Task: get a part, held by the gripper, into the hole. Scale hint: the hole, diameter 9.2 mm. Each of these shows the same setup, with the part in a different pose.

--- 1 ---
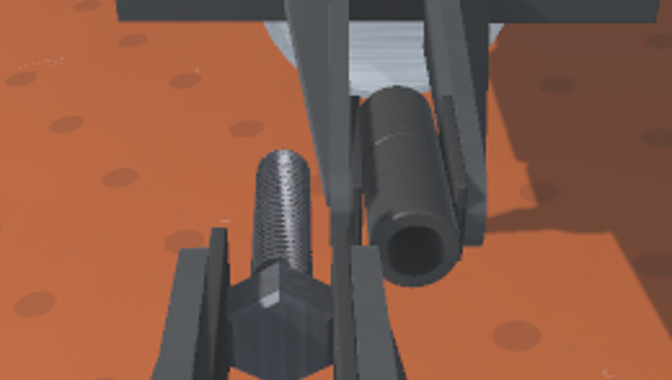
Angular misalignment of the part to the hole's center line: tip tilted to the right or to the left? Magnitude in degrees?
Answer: 0°

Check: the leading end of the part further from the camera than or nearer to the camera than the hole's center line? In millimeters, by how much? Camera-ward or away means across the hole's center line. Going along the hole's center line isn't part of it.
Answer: Nearer, 16.2 mm

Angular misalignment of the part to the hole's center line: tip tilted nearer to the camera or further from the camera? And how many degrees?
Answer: 0°

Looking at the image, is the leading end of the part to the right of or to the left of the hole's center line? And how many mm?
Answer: Left, 18.8 mm

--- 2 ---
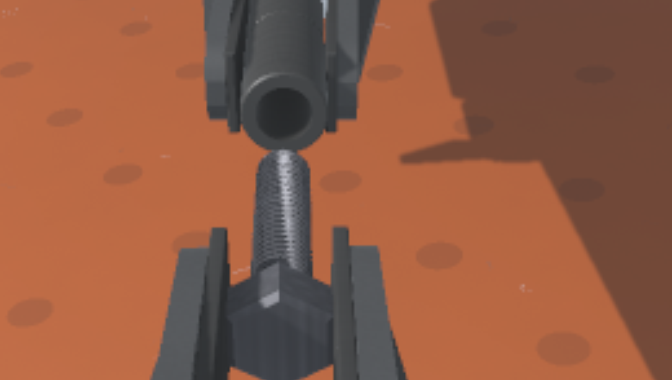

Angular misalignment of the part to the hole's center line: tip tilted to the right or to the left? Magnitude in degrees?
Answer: 0°

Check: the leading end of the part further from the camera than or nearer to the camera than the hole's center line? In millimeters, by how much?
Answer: 0.0 mm

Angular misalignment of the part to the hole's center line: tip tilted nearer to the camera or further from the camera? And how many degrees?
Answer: 0°

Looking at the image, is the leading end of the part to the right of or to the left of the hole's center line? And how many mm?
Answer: 0.0 mm

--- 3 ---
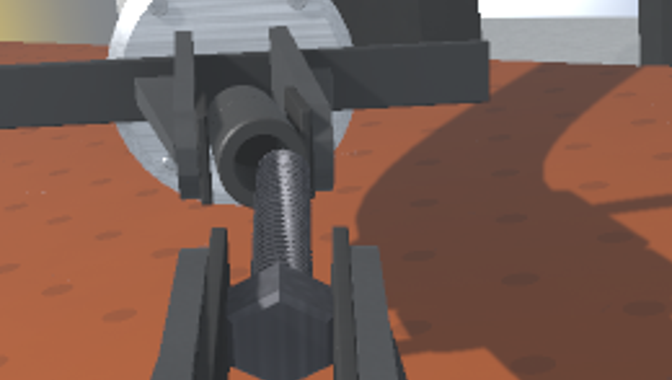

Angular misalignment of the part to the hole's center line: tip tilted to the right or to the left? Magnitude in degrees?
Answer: Right, 6°

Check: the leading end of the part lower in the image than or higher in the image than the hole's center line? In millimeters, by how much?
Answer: Higher, 0.1 mm

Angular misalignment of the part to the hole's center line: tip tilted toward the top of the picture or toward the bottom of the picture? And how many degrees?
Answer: Up, 18°

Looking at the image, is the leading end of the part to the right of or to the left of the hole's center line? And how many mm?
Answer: Right, 2.2 mm

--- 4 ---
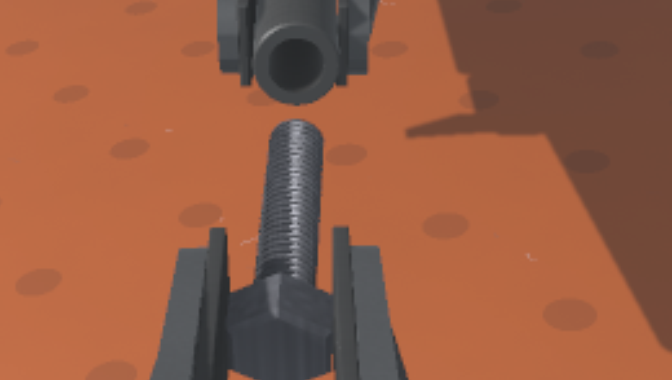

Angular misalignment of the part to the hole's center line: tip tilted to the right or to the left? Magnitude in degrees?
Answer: Right, 3°

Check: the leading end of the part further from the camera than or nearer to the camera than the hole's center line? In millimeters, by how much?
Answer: Further, 0.3 mm

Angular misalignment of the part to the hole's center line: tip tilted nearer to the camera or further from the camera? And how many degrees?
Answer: Nearer, 10°

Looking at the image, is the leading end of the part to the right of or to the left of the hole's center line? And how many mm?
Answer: 0.0 mm

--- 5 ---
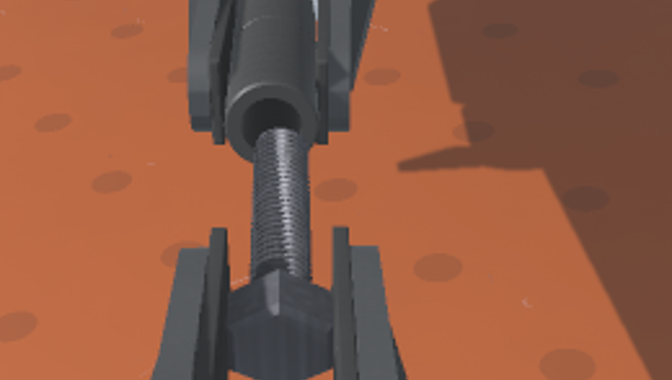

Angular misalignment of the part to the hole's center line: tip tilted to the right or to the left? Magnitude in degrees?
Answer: Left, 1°

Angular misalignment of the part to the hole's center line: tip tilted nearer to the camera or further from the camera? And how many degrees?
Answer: Nearer, 7°

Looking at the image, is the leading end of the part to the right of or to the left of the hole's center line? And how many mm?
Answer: Right, 1.5 mm
